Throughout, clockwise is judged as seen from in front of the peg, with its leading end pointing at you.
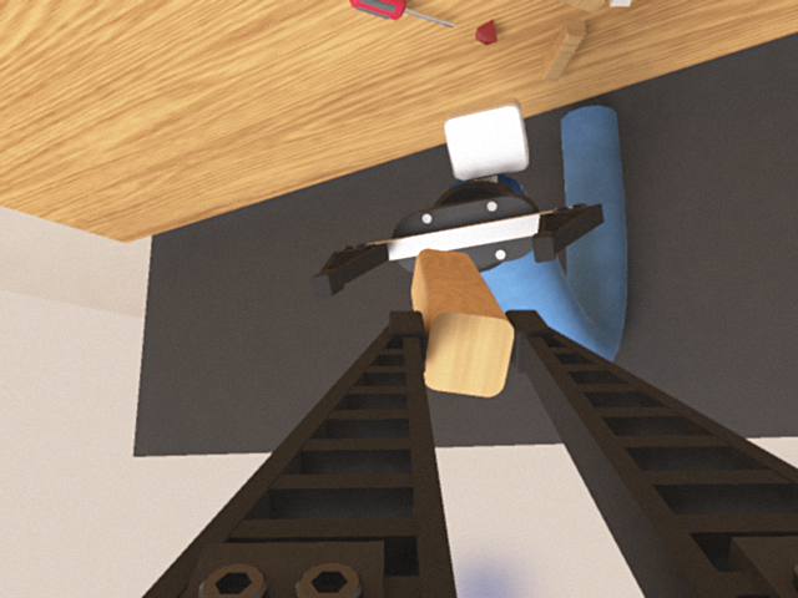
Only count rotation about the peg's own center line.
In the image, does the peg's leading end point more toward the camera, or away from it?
away

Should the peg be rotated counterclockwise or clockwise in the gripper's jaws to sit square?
clockwise
